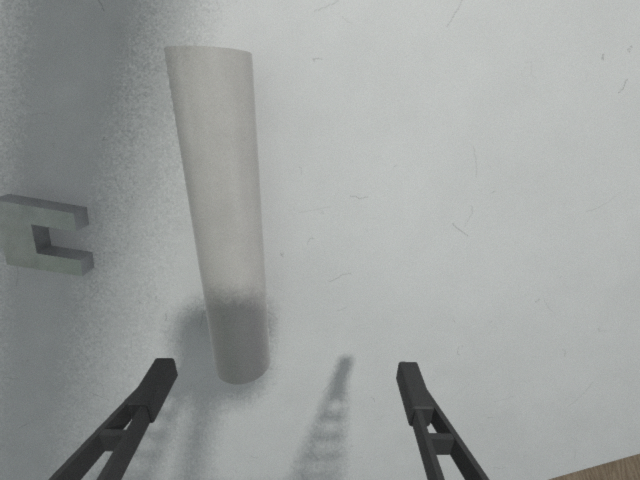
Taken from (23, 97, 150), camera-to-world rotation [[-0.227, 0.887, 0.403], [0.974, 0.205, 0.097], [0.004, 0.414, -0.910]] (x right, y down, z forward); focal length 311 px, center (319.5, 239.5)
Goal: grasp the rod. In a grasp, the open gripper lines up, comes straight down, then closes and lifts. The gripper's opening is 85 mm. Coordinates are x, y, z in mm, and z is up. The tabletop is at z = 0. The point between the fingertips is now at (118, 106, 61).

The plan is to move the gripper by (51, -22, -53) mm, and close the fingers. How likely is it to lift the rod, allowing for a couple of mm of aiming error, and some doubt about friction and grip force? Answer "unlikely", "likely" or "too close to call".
too close to call
